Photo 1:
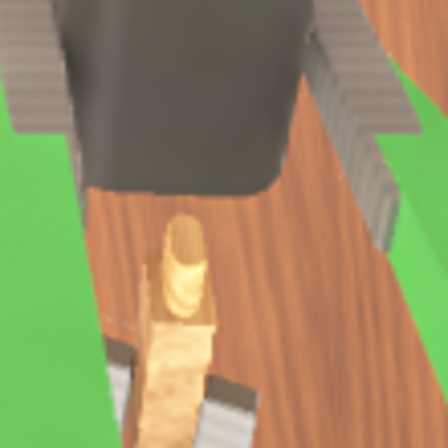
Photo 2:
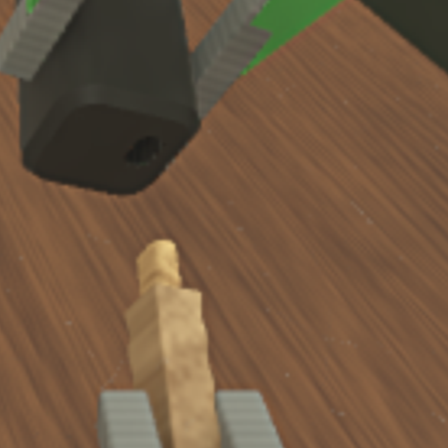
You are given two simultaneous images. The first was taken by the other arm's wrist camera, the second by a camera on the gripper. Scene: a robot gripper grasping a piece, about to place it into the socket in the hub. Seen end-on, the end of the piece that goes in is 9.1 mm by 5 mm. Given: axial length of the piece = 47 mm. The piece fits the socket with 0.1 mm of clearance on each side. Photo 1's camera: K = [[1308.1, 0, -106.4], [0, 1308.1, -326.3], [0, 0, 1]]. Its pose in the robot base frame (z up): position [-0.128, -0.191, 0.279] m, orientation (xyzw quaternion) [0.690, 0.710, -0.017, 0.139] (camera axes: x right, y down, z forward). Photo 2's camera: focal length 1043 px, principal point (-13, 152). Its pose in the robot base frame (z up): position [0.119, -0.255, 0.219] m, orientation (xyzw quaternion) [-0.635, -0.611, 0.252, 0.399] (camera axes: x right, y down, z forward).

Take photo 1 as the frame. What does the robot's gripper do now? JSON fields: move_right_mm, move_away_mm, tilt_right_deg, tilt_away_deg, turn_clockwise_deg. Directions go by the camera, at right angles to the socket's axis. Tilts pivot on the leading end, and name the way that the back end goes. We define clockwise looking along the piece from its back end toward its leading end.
{"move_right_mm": 0.0, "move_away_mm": 0.0, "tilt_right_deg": 0, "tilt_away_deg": 0, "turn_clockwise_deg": 0}
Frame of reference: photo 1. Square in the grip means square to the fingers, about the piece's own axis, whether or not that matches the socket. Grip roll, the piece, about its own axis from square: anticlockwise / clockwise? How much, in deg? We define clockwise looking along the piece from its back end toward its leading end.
19° clockwise
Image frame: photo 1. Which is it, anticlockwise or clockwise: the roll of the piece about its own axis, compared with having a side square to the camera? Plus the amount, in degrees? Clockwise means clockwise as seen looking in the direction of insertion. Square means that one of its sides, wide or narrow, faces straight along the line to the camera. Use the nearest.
15° clockwise
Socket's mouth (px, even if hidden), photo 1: (204, 127)
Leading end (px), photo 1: (187, 240)
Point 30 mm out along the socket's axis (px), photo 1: (182, 274)
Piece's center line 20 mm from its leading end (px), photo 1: (173, 329)
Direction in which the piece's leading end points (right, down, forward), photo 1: [-0.01, -0.87, -0.49]
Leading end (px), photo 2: (155, 252)
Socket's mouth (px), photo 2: (143, 151)
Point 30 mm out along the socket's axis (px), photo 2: (160, 289)
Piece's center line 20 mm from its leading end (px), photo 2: (168, 355)
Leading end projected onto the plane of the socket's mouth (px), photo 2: (143, 151)
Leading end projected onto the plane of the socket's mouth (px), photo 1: (204, 127)
